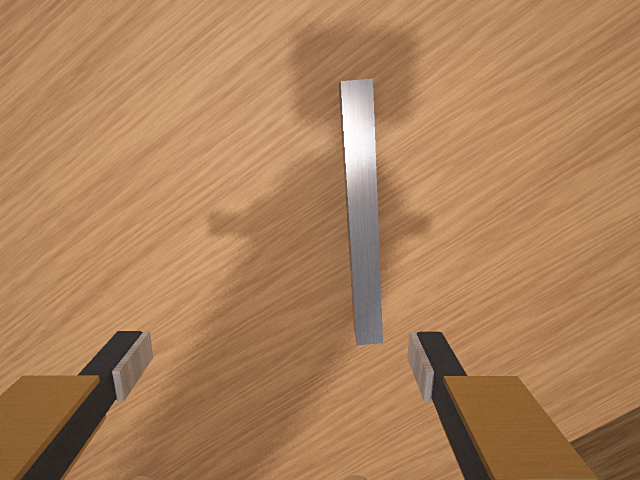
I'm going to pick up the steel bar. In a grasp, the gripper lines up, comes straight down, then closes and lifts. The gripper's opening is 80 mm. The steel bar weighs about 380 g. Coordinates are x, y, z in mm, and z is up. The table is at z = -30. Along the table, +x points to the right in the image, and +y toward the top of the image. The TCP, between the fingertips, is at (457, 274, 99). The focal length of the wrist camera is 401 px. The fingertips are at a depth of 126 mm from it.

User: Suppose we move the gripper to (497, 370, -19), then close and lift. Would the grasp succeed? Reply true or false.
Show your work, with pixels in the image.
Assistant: Open fingertips: (292, 60) and (444, 62)
Their height above the table: 11 mm
Way in: clear.
Between the pads: nothing. They close 4 mm to the side of it.
Answer: false

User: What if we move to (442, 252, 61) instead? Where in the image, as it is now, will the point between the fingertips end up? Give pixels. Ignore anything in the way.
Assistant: (253, 341)

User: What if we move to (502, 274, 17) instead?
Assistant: (381, 256)

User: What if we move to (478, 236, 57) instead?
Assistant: (338, 369)

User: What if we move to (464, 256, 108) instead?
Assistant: (301, 411)

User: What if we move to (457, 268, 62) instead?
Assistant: (288, 307)

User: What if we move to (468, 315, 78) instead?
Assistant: (314, 203)

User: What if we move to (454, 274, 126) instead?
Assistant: (257, 405)
